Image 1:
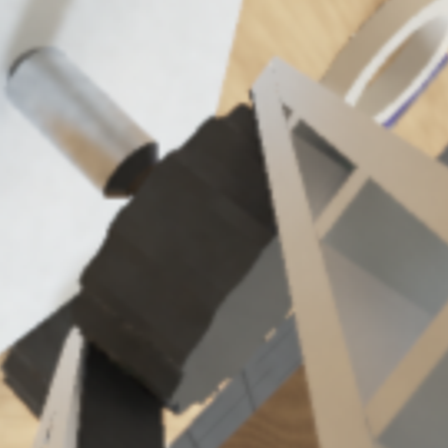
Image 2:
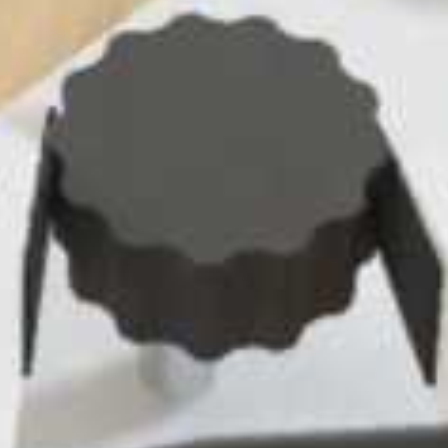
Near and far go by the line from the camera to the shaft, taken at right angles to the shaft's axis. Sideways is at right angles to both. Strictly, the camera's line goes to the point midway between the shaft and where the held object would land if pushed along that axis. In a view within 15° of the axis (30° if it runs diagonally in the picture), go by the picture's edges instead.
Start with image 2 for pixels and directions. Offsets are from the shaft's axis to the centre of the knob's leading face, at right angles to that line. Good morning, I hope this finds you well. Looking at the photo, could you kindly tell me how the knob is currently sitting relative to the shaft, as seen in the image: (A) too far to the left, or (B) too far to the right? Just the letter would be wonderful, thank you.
B

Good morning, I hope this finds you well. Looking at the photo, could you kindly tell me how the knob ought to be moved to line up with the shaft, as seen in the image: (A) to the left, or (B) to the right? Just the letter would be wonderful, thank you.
A

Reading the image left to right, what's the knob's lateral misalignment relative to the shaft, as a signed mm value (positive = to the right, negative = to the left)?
+1.4 mm

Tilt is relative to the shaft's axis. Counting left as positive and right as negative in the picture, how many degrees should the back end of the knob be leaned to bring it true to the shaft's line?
-5.8°

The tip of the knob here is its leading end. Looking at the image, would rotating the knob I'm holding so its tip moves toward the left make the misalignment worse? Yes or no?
No

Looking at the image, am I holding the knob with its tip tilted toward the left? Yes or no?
No

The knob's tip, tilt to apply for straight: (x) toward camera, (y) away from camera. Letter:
y

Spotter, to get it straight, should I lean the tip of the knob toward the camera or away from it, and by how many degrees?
Away from the camera, 1.9°

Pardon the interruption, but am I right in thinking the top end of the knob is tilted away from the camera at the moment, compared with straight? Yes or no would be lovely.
Yes

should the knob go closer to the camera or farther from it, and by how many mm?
closer to the camera, 1.4 mm
